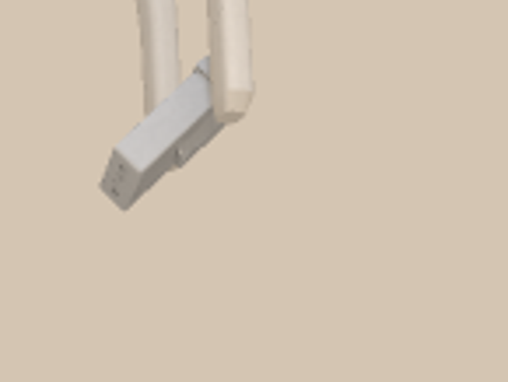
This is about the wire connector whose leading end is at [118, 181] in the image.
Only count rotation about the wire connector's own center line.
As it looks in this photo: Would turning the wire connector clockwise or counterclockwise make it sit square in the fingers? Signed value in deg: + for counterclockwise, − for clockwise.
-13
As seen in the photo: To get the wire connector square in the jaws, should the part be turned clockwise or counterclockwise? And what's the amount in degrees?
clockwise, 13°
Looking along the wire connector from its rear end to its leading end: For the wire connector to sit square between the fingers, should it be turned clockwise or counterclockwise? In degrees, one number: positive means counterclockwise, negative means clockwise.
13
